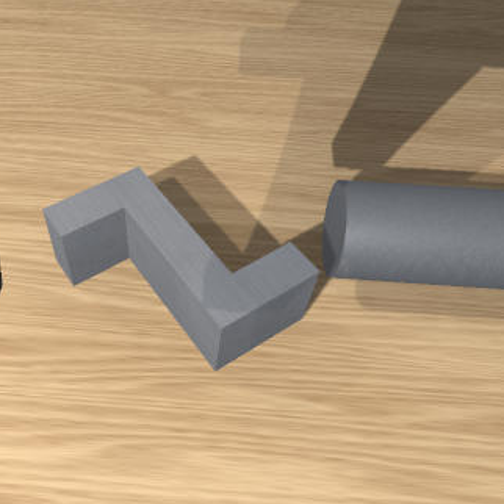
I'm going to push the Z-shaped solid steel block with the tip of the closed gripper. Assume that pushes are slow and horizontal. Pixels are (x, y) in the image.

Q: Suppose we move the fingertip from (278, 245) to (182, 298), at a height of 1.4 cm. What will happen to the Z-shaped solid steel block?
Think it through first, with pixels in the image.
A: In the image, it goes mostly left.
The center of mass is at (175, 265).
The push's line passes below the center of mass.
Pushing left, below the center of mass, turns it clockwise.
Answer: It slides, and turns clockwise by about 30° (seen from above).
